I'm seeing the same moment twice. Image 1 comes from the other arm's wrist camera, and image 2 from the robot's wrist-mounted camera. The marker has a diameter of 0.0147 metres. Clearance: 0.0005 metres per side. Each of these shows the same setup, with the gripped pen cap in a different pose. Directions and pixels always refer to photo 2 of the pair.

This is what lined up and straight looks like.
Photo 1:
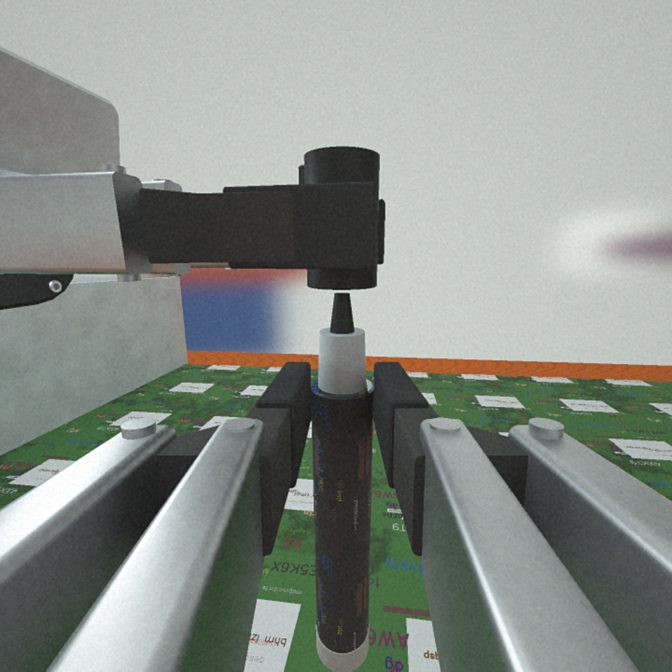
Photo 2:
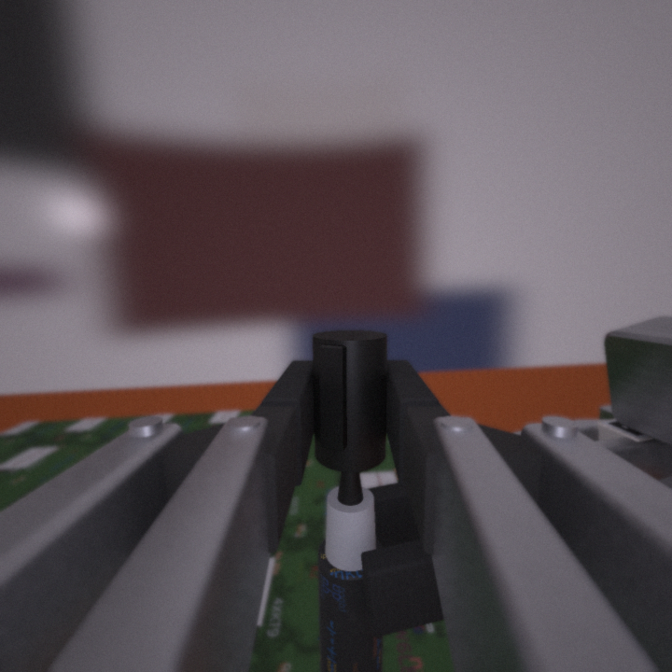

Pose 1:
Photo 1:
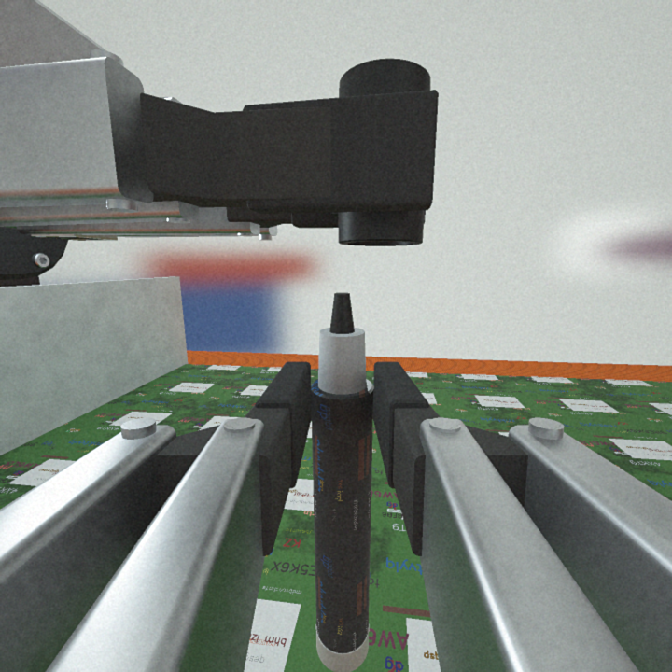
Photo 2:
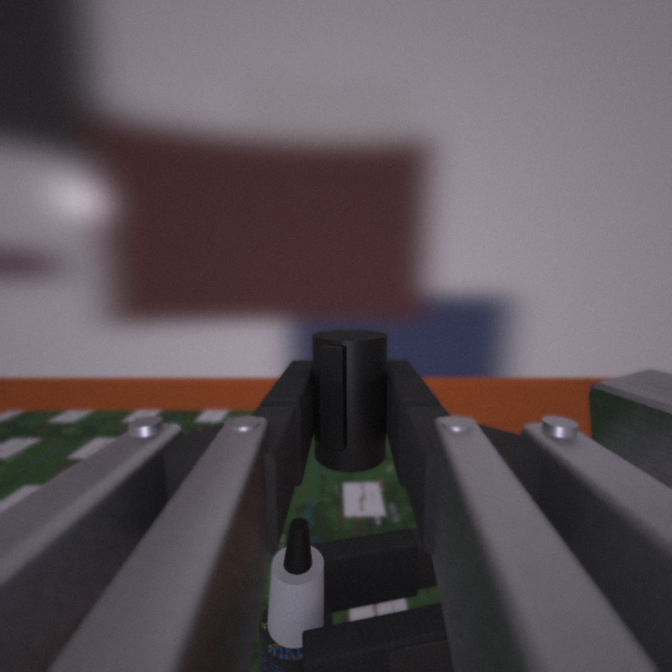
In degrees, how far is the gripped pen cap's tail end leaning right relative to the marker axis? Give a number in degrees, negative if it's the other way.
-3
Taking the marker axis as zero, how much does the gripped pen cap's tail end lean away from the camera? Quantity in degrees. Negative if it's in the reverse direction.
0
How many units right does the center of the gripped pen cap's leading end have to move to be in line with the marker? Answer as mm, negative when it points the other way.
-12.7

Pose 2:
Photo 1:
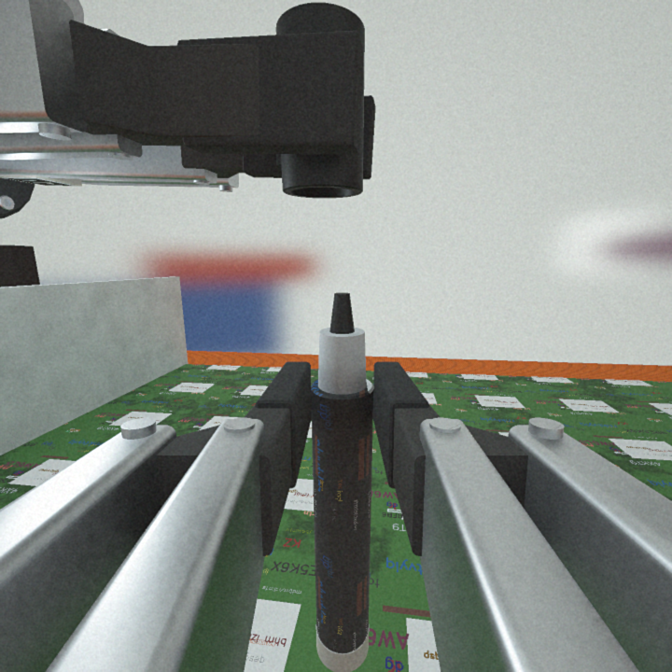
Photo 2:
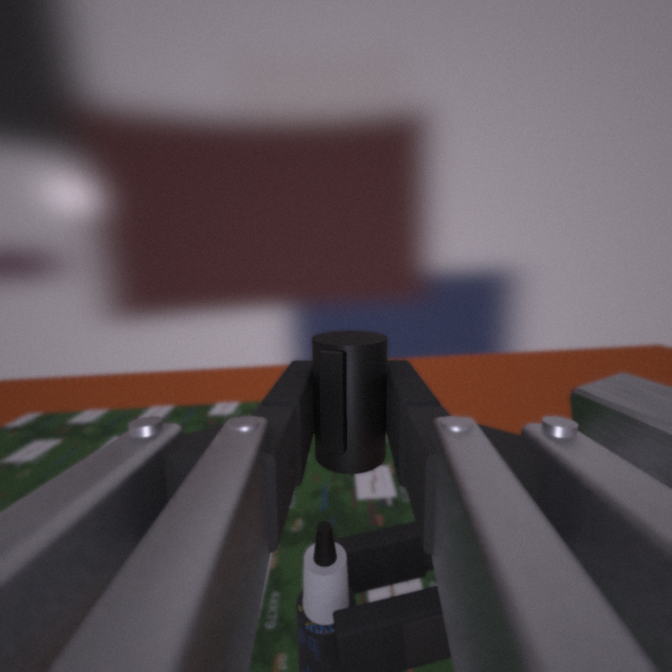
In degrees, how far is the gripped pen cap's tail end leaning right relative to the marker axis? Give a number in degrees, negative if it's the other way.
0
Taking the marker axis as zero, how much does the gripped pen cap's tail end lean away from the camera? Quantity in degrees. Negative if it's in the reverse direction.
0
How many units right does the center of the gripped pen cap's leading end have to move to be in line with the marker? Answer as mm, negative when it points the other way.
-7.8

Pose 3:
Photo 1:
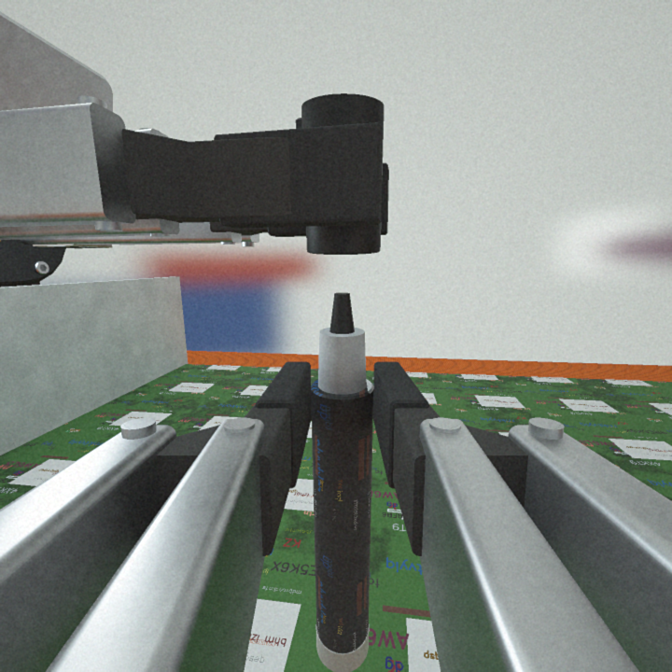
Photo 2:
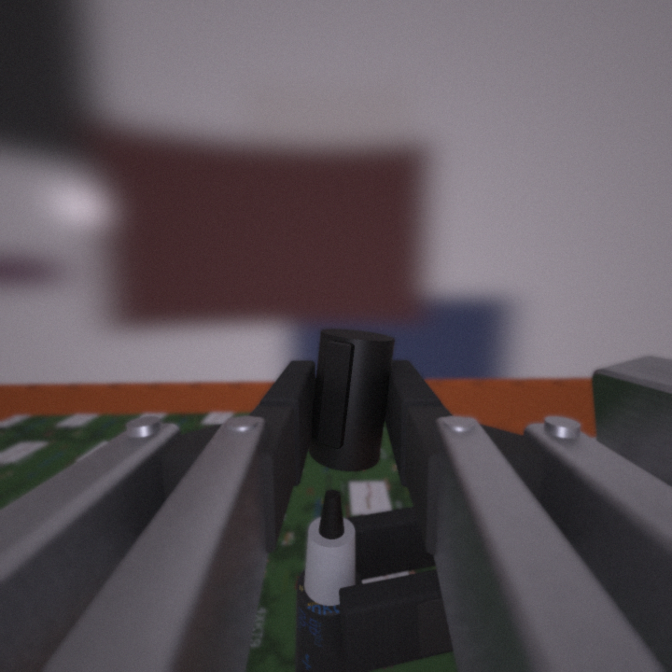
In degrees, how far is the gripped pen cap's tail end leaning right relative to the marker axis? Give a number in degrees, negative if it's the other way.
4
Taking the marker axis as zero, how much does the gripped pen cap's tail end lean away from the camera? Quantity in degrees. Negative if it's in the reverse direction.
0
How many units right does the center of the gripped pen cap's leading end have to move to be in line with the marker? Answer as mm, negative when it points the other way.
-2.7

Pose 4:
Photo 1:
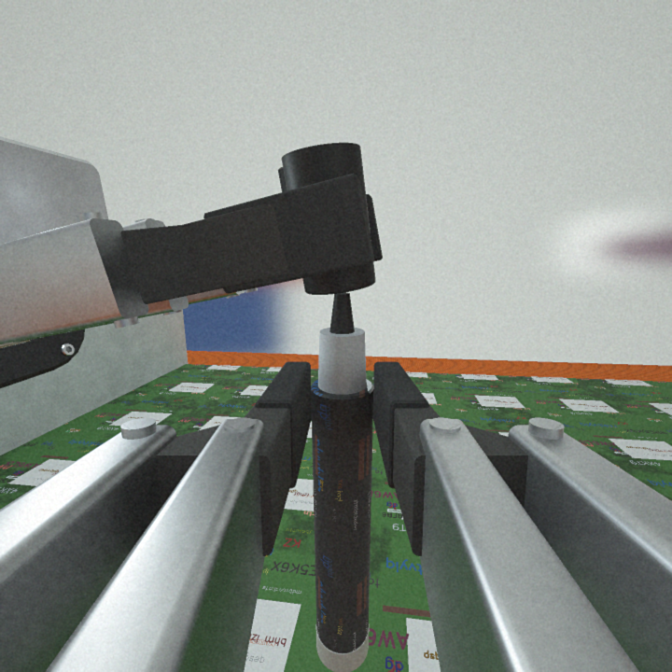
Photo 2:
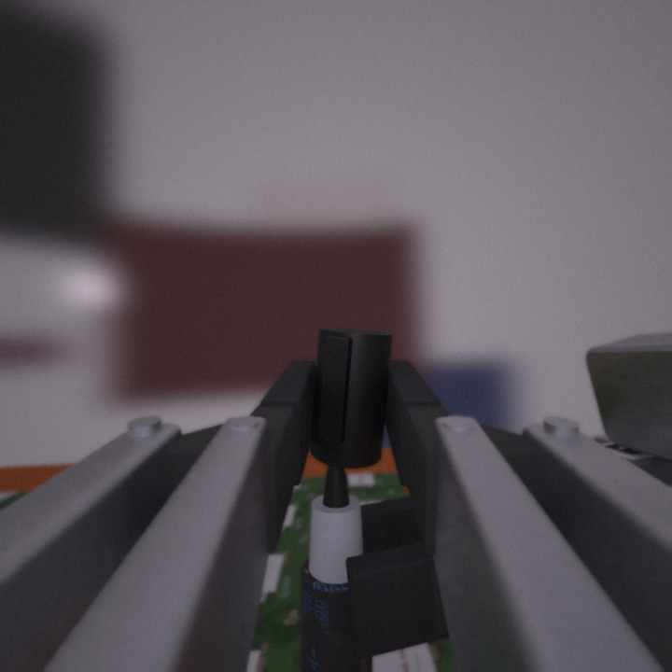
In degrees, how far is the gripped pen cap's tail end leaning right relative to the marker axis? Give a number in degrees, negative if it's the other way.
5
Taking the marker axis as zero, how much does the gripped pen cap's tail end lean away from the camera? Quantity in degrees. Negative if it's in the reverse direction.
-7
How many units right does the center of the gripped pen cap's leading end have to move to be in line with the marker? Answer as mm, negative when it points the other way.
-2.6
